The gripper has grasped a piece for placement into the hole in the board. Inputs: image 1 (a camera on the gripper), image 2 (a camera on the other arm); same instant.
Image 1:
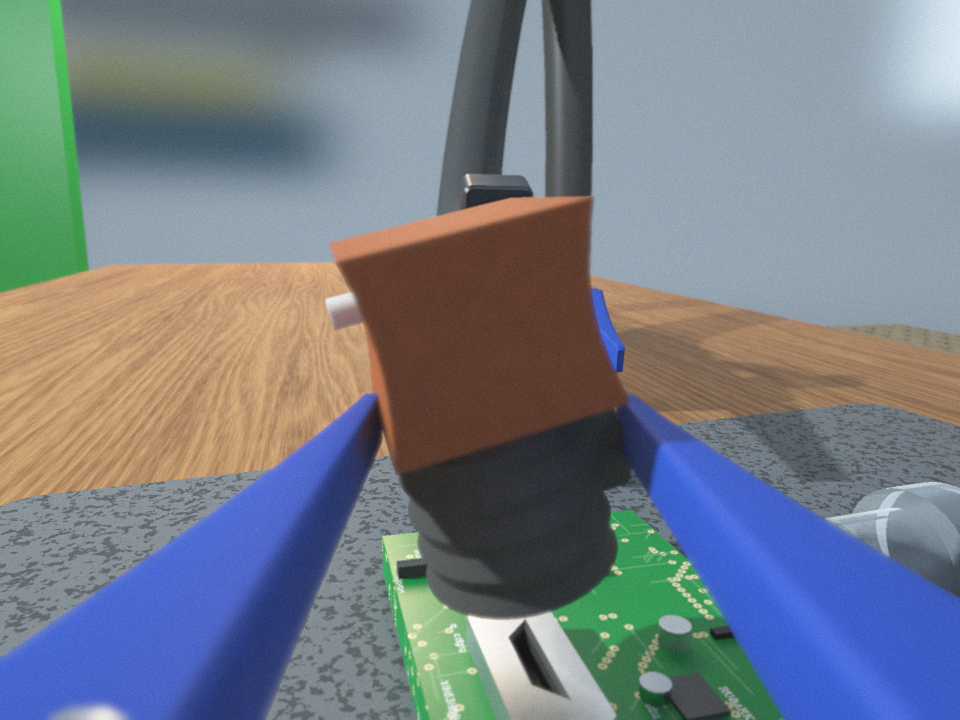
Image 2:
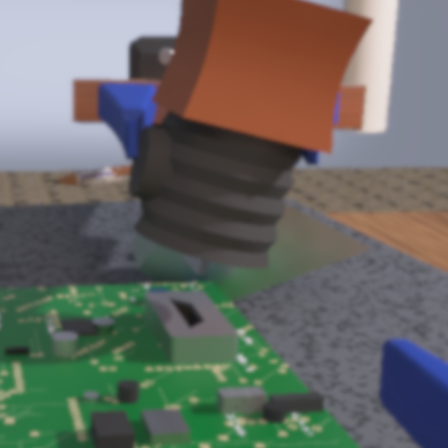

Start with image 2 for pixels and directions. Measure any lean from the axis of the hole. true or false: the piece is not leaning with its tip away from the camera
true
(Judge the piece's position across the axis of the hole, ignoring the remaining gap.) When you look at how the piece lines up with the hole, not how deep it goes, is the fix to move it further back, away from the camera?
Yes
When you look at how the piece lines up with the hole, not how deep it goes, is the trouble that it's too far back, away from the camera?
No
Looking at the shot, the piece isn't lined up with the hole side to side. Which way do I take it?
Left
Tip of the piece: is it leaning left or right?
Left.
